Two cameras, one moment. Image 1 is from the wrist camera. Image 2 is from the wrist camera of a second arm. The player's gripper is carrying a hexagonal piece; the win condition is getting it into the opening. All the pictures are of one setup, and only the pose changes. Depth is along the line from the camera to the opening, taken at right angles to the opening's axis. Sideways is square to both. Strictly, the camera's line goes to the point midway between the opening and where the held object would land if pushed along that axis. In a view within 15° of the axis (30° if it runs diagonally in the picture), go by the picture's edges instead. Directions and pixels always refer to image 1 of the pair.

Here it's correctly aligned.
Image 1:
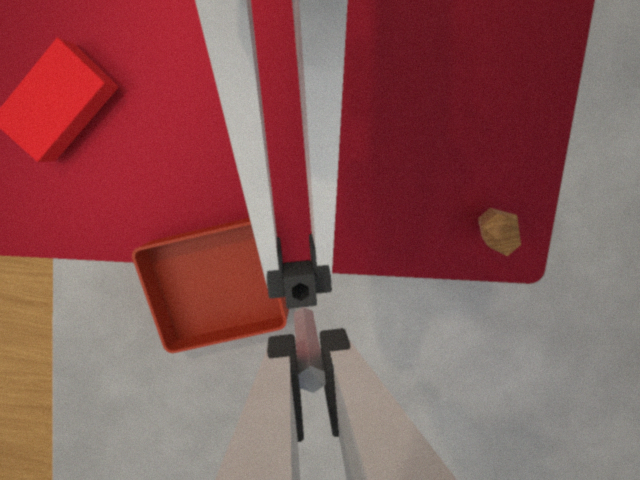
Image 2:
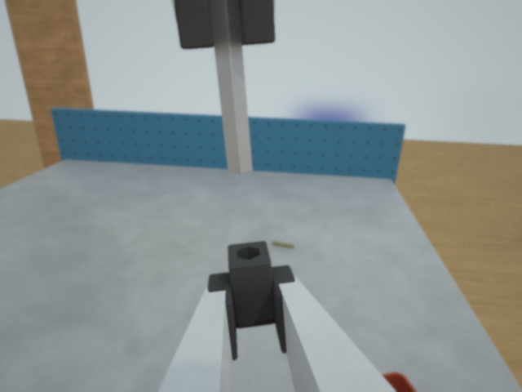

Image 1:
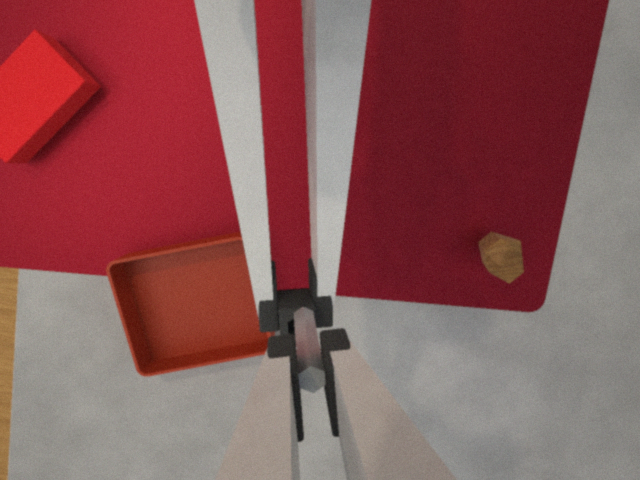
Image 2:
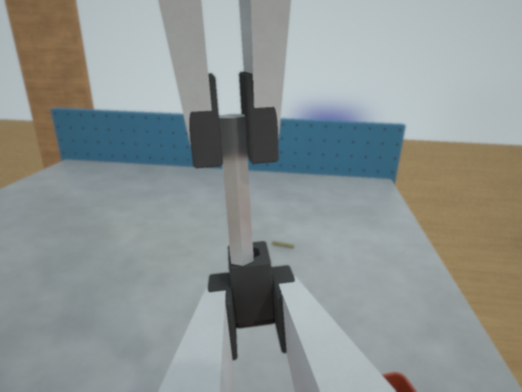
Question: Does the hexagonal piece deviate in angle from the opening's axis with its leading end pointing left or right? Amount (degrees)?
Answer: right, 1.9 degrees
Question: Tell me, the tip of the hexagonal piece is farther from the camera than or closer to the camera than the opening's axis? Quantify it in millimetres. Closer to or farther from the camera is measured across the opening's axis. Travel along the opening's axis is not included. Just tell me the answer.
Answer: closer, 3 mm
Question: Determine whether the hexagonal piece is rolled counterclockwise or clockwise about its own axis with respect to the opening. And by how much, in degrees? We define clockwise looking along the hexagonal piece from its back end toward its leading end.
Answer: counterclockwise, 2.6 degrees
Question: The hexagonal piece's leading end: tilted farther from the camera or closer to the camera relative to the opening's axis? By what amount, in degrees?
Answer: closer, 1.2 degrees
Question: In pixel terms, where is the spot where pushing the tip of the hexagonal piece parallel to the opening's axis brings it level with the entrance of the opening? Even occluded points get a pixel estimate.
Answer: (303, 316)
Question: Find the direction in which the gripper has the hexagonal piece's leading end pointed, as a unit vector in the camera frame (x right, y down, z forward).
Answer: [-0.09, -0.24, 0.97]

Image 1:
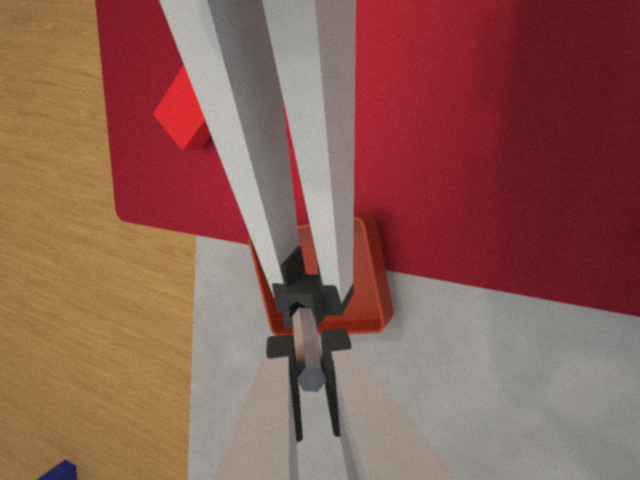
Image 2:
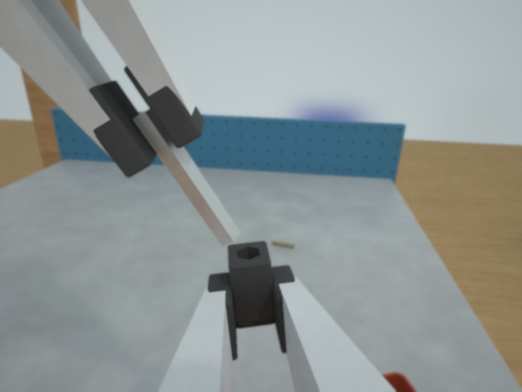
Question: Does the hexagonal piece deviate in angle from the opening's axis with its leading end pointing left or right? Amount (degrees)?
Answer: left, 16.8 degrees
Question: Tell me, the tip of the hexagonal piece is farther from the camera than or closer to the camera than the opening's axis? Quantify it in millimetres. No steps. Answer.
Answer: closer, 4 mm
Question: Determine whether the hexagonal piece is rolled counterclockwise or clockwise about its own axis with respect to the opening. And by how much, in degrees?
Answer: counterclockwise, 18.5 degrees
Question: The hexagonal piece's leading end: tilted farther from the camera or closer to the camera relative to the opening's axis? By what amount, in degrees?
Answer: farther, 18.4 degrees
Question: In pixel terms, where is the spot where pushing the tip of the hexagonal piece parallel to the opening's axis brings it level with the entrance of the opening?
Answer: (310, 309)
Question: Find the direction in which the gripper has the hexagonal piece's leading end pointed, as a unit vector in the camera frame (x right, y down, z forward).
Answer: [-0.09, -0.24, 0.97]

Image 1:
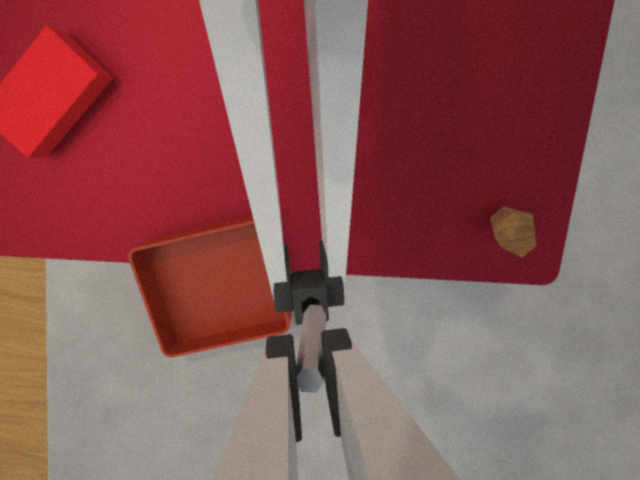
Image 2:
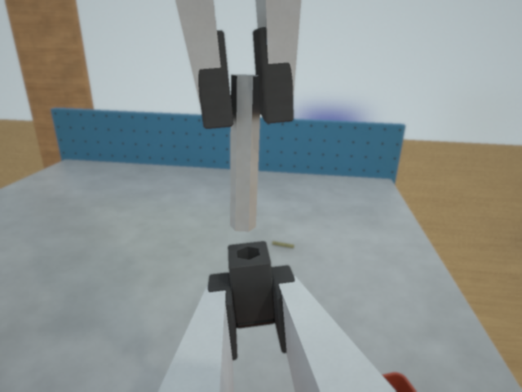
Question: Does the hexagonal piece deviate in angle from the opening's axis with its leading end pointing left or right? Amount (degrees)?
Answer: right, 6.3 degrees
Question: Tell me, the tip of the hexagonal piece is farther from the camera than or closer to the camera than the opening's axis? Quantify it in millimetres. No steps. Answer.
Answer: closer, 1 mm
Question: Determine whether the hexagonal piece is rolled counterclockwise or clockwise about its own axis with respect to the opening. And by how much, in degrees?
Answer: counterclockwise, 21.5 degrees
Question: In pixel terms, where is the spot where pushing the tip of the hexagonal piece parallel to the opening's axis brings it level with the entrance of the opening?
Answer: (312, 303)
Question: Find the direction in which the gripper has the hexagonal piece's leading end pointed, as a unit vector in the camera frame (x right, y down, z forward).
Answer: [0.01, -0.27, 0.96]
